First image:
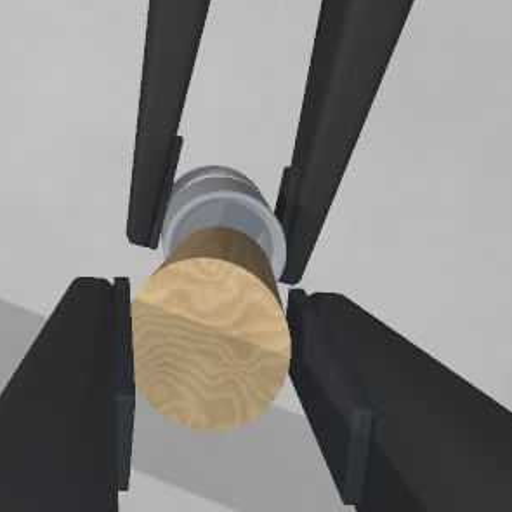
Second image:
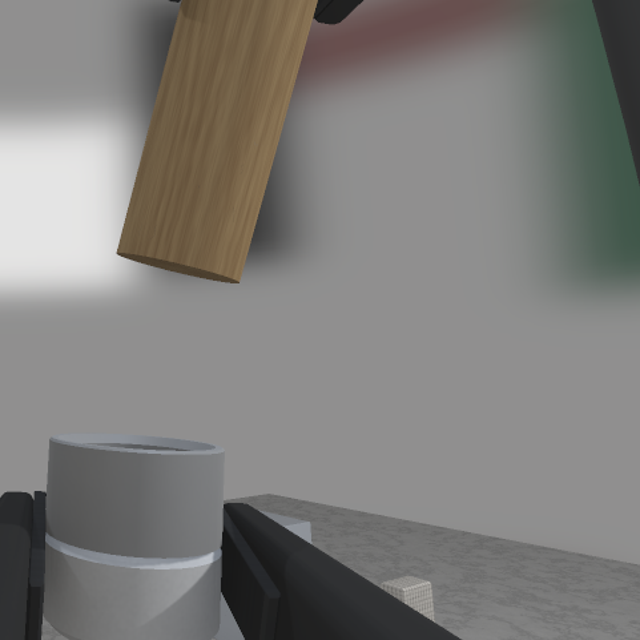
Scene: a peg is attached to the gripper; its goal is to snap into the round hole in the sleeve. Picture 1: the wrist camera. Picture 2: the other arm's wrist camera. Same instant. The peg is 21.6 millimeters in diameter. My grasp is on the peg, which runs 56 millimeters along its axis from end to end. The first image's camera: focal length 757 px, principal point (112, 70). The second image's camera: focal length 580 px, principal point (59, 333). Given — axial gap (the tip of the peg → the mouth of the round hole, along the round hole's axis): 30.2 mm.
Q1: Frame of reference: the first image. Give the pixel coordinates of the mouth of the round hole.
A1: (225, 251)
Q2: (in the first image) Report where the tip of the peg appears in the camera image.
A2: (219, 280)
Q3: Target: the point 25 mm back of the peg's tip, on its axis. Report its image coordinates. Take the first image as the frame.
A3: (214, 302)
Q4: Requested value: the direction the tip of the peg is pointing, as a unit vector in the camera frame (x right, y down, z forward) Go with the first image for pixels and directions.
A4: [0.17, 0.13, 0.98]
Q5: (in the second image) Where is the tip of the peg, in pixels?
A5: (176, 268)
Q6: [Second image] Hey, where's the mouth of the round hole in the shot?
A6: (135, 441)
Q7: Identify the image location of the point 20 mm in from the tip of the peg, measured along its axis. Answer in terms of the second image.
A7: (207, 153)
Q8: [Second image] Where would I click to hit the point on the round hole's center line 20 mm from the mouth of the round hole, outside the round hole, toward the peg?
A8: (140, 326)
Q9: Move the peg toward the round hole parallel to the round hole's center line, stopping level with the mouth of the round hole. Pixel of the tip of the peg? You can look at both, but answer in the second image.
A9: (170, 444)
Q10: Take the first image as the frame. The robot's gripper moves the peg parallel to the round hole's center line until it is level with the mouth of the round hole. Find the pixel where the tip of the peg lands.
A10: (206, 234)
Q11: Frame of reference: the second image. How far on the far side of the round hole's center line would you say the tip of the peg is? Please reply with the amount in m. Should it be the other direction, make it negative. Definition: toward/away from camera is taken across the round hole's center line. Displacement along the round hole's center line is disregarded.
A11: -0.0018
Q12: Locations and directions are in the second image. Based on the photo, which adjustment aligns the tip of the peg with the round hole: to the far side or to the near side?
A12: far side
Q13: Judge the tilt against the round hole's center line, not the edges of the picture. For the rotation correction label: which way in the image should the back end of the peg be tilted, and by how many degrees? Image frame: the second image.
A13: Left, 12°
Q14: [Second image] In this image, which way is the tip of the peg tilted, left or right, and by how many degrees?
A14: Left, 12 degrees
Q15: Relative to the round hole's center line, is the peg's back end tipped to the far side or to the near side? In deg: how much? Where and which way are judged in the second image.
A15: 8 degrees to the near side
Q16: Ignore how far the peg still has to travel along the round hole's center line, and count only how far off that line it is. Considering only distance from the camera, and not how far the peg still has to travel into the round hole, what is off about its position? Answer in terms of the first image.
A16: It is too close to the camera
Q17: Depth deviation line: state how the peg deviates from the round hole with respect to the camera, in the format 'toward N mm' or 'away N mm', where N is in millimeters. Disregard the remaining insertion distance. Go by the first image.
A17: toward 5.3 mm
